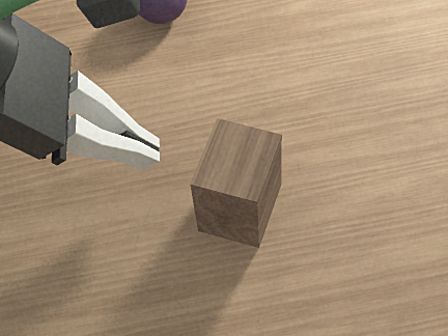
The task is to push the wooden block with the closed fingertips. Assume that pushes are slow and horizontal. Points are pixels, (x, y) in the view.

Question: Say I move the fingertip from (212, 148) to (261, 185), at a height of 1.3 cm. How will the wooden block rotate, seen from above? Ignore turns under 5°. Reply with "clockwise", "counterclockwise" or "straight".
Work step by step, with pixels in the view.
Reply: In the view, it goes mostly right.
The center of mass is at (238, 184). Projected to the push's height, it's at (239, 199).
The push's line passes above the center of mass.
Pushing right, above the center of mass, turns it clockwise.
Answer: clockwise
